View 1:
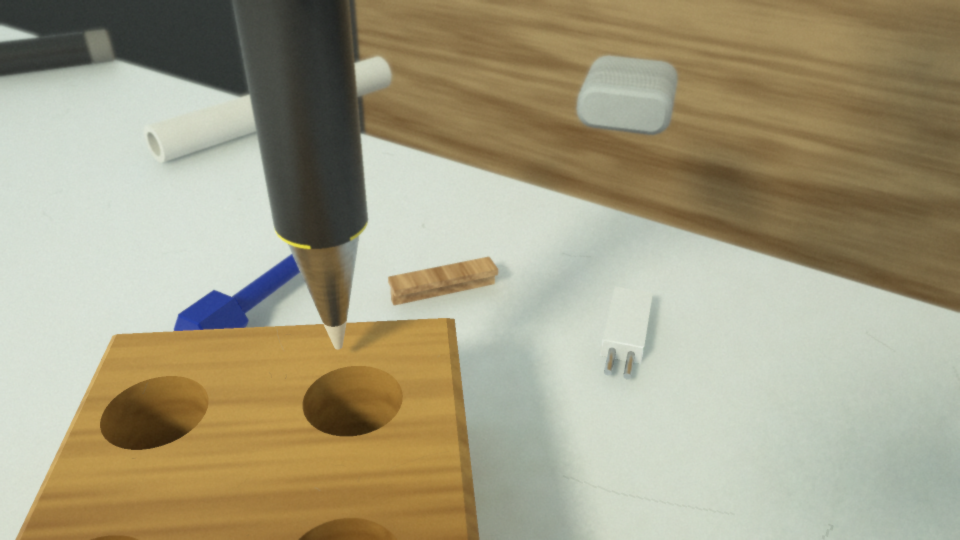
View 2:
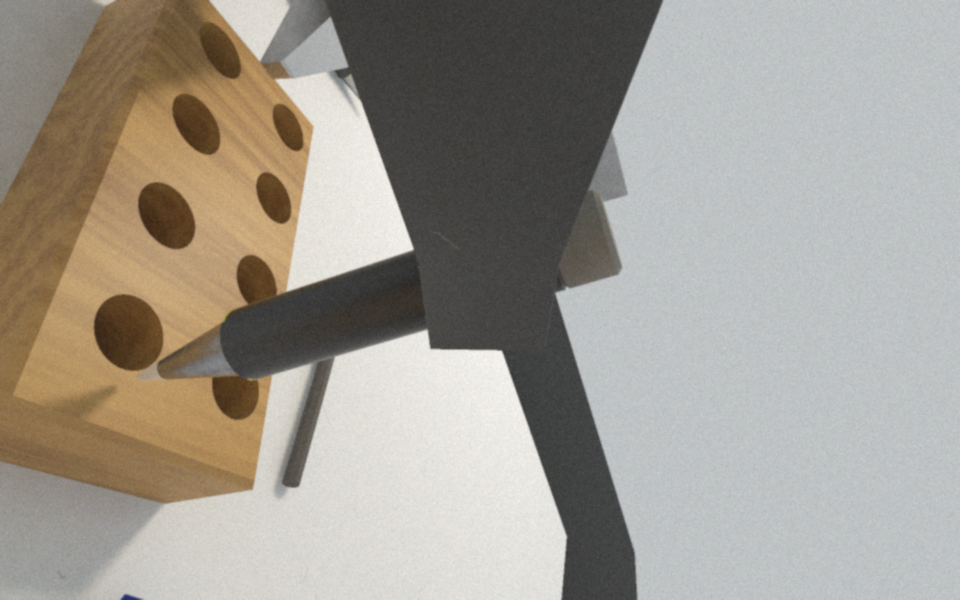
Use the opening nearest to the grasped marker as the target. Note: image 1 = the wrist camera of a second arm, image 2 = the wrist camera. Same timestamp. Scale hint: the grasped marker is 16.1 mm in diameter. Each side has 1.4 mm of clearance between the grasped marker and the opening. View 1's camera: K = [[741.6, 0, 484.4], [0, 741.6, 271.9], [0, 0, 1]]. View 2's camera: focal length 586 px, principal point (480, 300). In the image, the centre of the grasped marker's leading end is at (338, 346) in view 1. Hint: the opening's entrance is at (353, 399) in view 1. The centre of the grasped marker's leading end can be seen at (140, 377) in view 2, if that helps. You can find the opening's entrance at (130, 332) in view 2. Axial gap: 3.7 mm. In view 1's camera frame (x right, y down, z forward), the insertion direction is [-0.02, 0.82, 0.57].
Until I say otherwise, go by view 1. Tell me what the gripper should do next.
Swing the grasped marker's tail end 3° away from the camera, pivoting on its leading end. Shift the grasped marker 1.6 mm right and 11.5 mm towards the camera. Then push it straight in.
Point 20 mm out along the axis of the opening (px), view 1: (343, 316)
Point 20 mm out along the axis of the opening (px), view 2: (196, 314)
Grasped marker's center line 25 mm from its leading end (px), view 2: (228, 349)
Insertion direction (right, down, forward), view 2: [-0.93, 0.23, 0.30]
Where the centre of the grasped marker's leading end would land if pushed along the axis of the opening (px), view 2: (128, 380)
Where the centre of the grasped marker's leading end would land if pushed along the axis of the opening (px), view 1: (340, 360)
